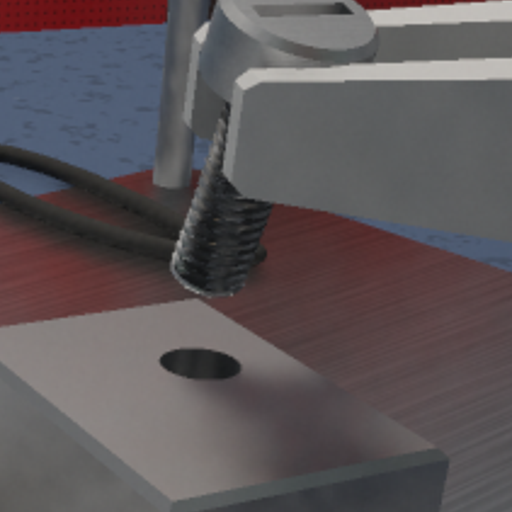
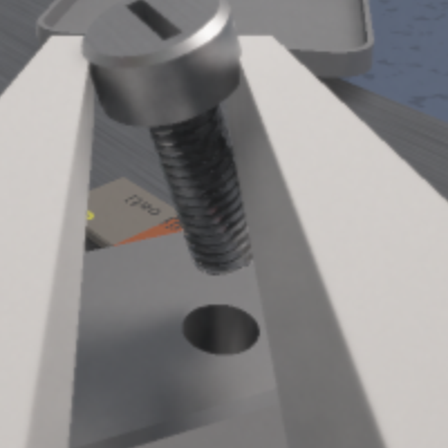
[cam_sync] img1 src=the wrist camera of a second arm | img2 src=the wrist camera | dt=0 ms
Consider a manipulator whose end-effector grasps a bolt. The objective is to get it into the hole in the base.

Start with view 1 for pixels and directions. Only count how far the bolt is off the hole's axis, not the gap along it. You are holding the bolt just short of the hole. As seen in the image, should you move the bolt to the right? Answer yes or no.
Yes
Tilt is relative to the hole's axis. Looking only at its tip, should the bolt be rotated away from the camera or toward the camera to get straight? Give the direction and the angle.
Toward the camera, 14°
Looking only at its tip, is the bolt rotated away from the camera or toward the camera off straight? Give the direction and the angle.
Away from the camera, 14°
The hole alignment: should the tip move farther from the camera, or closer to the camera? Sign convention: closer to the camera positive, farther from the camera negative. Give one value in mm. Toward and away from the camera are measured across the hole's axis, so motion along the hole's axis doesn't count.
+1
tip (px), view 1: [206, 275]
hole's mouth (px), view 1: [200, 363]
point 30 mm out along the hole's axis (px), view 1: [221, 177]
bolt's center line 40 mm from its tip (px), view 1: [291, 39]
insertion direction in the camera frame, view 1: [-0.04, 0.87, 0.49]
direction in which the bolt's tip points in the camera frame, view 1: [-0.20, 0.69, 0.69]
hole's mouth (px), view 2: [220, 328]
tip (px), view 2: [226, 250]
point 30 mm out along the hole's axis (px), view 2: [224, 165]
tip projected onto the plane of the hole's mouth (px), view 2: [224, 326]
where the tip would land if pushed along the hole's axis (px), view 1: [196, 362]
